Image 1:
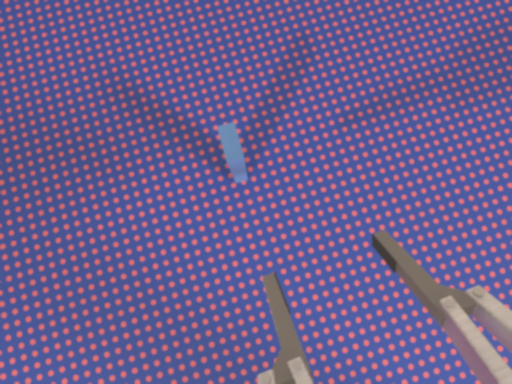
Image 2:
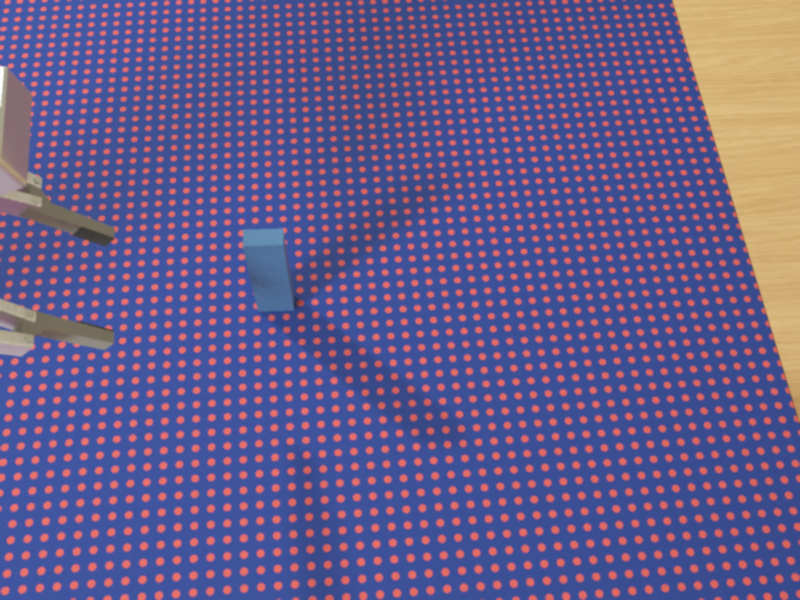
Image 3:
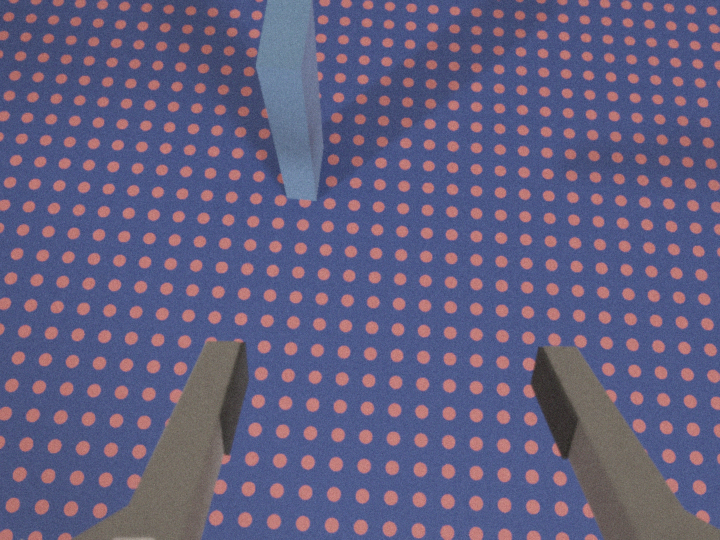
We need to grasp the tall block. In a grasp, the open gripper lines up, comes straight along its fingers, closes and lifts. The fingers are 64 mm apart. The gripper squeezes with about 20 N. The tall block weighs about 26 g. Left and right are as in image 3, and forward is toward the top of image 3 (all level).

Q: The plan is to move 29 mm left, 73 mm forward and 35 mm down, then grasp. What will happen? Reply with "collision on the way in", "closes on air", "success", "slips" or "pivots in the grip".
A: closes on air

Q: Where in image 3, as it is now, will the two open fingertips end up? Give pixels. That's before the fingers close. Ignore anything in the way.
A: [188, 144] and [389, 149]

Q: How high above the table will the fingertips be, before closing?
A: 61 mm
